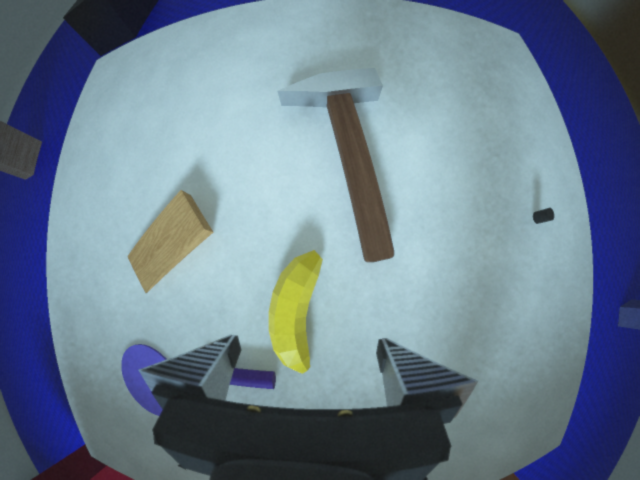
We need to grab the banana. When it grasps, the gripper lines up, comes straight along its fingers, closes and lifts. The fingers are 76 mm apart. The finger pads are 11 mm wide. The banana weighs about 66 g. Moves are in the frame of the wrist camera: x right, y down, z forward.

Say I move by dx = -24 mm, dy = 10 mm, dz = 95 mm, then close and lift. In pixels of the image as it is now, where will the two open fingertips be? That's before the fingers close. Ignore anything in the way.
[246, 312] and [327, 314]

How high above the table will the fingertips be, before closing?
10 mm

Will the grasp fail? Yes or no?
No

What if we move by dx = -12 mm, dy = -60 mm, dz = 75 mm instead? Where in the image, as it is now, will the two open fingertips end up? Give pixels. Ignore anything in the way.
[250, 237] and [343, 237]

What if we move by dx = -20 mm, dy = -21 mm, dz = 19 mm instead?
[217, 297] and [338, 301]

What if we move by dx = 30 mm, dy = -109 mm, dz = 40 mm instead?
[298, 165] and [405, 167]

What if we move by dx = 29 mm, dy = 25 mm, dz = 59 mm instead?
[299, 343] and [394, 342]

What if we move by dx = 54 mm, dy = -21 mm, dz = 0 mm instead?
[337, 309] and [466, 302]

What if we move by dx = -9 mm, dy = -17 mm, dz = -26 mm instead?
[201, 328] and [371, 335]

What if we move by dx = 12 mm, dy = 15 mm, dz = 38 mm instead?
[274, 342] and [381, 342]

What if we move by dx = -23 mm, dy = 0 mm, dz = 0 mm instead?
[203, 338] and [334, 347]
